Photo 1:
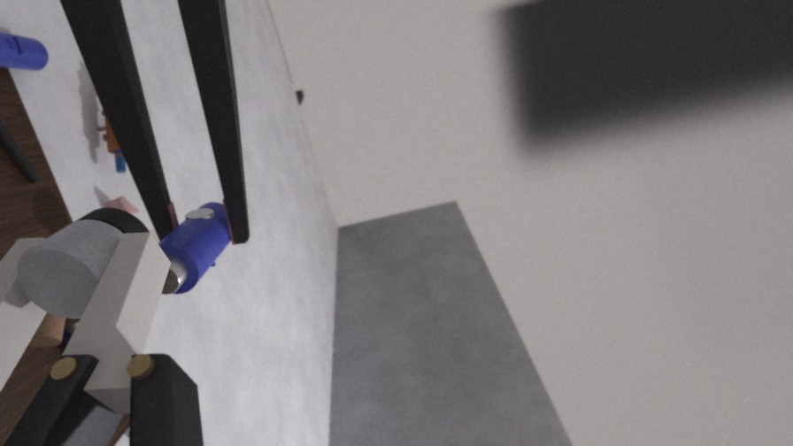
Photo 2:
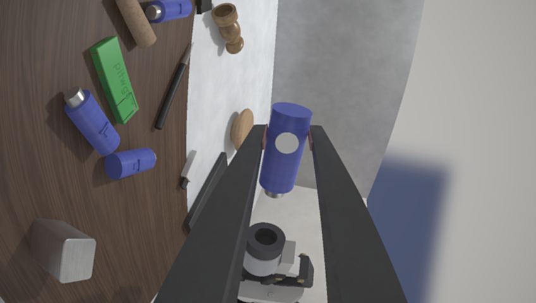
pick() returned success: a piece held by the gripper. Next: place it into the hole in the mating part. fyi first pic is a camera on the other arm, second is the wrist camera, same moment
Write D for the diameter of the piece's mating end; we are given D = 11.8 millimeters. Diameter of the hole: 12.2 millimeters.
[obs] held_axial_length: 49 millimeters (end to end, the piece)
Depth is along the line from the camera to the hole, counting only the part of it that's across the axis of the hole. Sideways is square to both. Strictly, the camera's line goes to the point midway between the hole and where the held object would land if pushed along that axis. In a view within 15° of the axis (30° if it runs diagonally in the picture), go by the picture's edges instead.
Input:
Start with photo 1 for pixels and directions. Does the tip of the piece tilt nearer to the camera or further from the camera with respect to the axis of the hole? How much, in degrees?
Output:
0°
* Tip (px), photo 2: [274, 192]
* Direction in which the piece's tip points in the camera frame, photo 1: [-0.01, 0.39, -0.92]
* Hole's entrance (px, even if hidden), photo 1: [117, 241]
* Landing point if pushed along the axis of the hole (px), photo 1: [139, 303]
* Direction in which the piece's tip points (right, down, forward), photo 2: [-0.16, 0.86, 0.48]
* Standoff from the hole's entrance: 14 mm
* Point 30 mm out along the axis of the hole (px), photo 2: [275, 192]
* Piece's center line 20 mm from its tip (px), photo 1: [187, 252]
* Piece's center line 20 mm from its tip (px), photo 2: [281, 161]
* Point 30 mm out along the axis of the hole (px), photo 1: [166, 204]
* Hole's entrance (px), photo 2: [266, 236]
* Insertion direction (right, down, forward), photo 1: [0.00, 0.39, -0.92]
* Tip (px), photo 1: [161, 280]
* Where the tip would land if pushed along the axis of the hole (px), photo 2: [270, 210]

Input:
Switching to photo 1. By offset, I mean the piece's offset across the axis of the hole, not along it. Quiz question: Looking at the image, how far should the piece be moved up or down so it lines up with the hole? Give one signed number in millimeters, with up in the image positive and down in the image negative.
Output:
+17 mm

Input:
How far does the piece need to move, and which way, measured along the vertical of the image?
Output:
17 mm toward the top

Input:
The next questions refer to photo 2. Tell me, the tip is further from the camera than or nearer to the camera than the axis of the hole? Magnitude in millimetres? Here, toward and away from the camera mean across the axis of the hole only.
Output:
21 mm further

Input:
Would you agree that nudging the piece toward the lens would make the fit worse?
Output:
No
